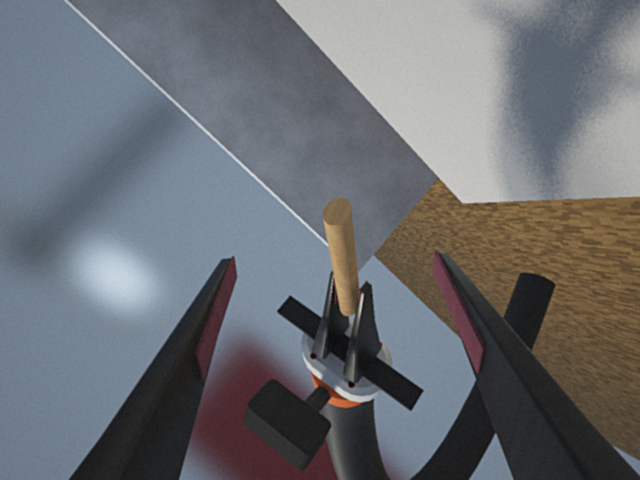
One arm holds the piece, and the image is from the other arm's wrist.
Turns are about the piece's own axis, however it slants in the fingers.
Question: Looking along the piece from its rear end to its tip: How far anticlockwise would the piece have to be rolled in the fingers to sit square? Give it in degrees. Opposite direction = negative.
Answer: 18

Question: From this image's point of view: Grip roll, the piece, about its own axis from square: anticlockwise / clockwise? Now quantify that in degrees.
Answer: 18° anticlockwise
